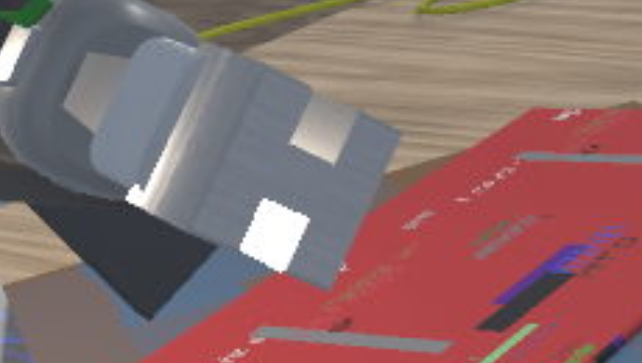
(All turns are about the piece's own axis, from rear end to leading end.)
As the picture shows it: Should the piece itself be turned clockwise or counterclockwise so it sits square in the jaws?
Clockwise
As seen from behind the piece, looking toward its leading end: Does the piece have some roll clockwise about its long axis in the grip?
Yes
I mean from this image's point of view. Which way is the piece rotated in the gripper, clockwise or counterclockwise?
Counterclockwise
